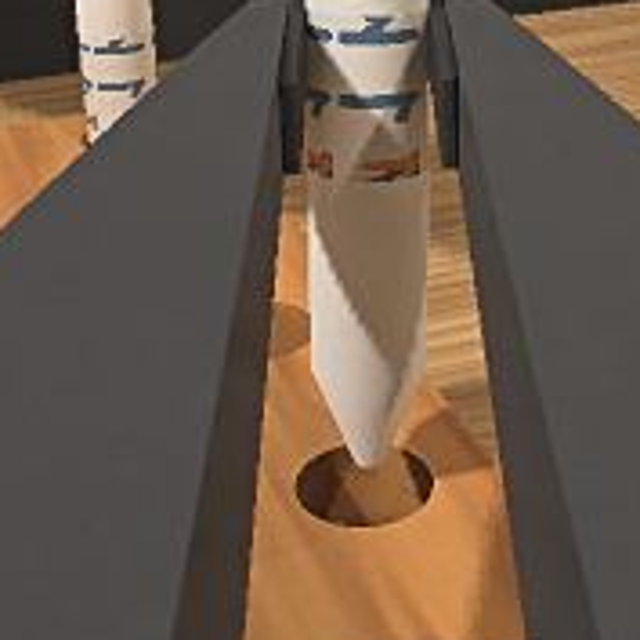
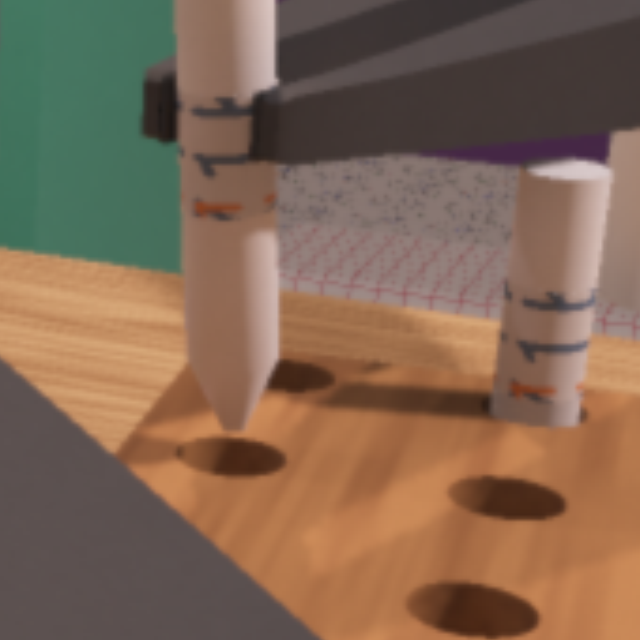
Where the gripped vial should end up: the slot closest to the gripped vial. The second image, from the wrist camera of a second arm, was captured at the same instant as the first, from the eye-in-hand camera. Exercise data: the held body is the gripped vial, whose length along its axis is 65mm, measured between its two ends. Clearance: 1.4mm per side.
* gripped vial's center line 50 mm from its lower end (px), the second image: [226, 74]
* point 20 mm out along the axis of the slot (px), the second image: [241, 317]
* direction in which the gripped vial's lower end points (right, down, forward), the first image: [0.00, 0.97, 0.22]
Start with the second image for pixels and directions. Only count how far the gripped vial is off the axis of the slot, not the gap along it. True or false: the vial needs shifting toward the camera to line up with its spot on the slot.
True
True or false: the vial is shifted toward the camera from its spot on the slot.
False
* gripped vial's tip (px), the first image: [369, 460]
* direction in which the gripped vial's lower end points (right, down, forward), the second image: [0.10, 0.91, 0.41]
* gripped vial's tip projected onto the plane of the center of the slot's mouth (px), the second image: [231, 453]
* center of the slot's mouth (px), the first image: [364, 483]
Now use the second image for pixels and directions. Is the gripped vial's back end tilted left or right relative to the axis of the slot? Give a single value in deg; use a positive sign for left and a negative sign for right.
5
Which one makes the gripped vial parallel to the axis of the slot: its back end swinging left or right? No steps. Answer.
right
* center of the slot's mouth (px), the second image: [230, 456]
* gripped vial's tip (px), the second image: [233, 428]
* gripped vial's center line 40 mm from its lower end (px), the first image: [367, 93]
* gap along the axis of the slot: 3.6 mm
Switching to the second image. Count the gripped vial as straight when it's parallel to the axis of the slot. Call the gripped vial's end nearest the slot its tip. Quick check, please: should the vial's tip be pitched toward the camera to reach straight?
Yes
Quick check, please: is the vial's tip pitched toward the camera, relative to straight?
No
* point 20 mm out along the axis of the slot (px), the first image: [358, 319]
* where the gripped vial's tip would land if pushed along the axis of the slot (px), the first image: [370, 489]
